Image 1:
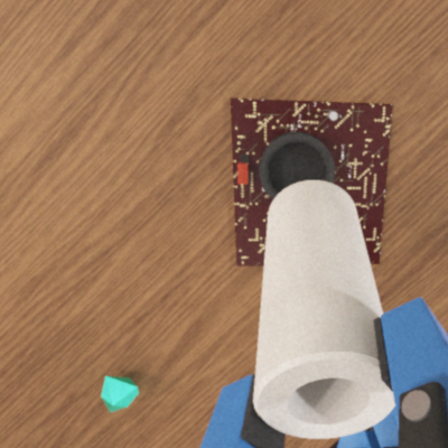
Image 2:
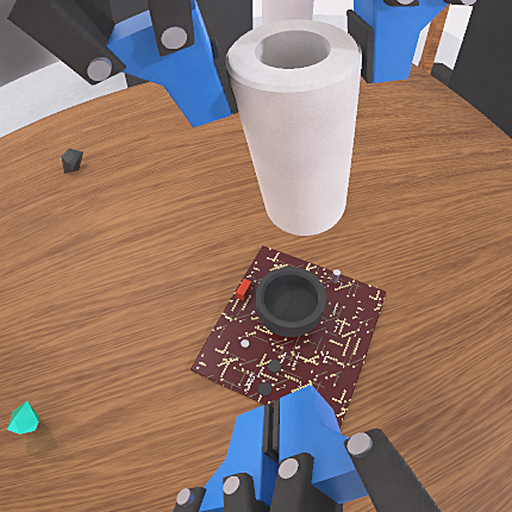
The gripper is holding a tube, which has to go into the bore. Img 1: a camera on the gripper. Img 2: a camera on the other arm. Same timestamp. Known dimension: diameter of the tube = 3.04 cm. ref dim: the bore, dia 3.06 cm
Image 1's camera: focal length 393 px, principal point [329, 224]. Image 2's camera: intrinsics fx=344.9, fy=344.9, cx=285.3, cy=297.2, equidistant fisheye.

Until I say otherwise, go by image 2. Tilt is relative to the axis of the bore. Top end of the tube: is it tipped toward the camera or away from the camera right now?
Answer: toward
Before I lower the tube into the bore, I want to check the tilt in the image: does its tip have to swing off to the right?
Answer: No
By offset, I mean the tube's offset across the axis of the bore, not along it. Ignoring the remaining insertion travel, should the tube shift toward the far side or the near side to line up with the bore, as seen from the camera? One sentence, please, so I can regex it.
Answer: It should shift toward the far side.
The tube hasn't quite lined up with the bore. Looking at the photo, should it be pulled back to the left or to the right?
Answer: It should be pulled back to the left.
